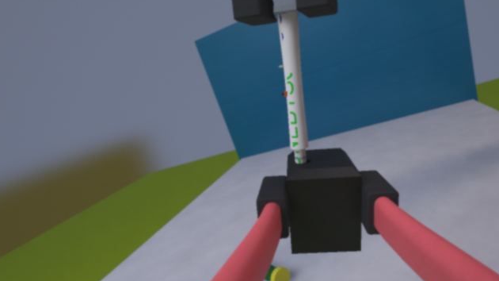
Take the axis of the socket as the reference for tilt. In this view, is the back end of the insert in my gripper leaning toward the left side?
Yes
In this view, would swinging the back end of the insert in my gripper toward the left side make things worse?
Yes
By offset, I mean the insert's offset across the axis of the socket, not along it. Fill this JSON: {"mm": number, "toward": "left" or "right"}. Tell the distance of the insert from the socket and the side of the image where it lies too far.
{"mm": 1.3, "toward": "left"}
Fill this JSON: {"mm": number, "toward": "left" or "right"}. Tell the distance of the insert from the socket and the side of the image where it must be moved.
{"mm": 1.3, "toward": "right"}
